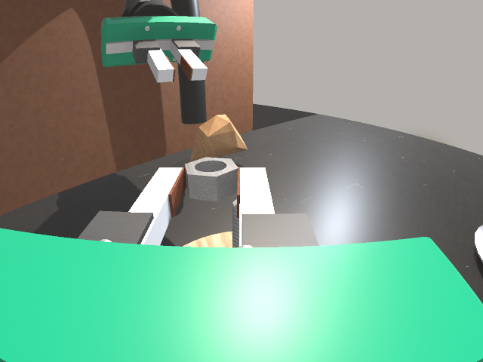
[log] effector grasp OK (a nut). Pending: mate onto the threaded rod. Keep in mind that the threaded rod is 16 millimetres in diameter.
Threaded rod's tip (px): (246, 203)
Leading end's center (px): (212, 189)
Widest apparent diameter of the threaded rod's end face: 27 px
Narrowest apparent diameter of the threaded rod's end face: 13 px
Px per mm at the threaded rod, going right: 1.8
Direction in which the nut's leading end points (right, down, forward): [0.01, 0.91, 0.41]
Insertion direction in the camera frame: [0.00, 0.91, 0.42]
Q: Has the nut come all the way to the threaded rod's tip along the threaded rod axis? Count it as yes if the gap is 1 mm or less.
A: No
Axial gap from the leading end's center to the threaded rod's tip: 8 mm
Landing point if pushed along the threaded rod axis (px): (212, 201)
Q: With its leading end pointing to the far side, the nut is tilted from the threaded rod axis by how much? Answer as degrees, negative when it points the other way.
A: -1
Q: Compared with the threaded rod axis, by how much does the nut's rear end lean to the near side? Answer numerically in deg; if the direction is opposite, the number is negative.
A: -1
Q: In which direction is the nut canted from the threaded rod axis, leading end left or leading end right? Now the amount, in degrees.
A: 1° right
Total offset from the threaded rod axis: 18 mm
